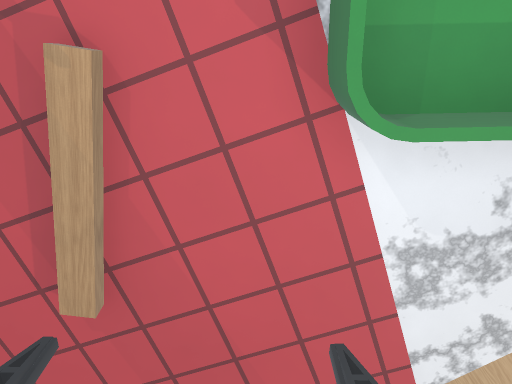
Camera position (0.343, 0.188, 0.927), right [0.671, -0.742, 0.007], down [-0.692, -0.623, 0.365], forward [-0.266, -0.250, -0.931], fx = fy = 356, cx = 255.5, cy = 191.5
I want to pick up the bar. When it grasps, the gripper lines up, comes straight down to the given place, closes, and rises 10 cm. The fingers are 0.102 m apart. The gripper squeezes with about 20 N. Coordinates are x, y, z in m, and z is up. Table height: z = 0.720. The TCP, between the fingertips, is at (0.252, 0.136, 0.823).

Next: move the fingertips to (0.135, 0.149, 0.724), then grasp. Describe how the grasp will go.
The fingers miss it, and close on air.
